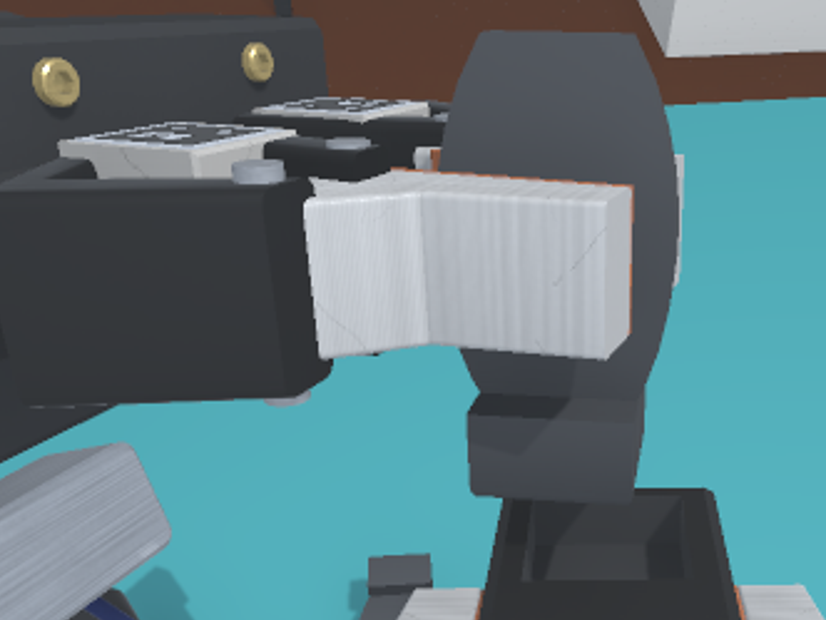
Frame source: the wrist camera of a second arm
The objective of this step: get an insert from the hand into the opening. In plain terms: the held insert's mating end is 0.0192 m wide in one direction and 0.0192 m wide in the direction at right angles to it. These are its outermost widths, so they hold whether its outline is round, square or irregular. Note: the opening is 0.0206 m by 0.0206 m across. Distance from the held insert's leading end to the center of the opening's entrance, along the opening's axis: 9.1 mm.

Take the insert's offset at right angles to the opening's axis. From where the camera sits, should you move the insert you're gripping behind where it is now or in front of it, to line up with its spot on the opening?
In front
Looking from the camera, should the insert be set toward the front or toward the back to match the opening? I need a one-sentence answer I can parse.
It should be set toward the front.
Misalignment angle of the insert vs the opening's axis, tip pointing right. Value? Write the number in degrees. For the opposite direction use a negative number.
-1.0
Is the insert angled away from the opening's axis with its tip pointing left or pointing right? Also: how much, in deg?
Left, 1.0 deg
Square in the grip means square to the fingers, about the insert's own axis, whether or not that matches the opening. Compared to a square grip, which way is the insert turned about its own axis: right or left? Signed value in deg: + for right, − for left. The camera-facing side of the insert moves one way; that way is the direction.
11.7
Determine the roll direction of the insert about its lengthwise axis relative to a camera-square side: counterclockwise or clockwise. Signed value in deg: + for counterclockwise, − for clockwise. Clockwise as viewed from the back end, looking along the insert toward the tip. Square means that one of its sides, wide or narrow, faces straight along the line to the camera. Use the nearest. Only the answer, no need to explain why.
-9.1
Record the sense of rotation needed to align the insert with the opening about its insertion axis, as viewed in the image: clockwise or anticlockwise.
anticlockwise
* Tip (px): [562, 465]
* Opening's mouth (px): [607, 534]
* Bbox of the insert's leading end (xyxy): [475, 431, 640, 505]
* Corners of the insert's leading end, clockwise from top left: [506, 431], [640, 438], [628, 505], [475, 496]
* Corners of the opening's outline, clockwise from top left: [533, 496], [681, 495], [694, 579], [521, 580]
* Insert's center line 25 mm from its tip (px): [561, 274]
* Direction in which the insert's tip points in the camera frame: [-0.02, 0.92, 0.39]
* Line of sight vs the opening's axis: 58.8 deg
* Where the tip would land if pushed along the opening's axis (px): [564, 528]
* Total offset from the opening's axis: 6 mm
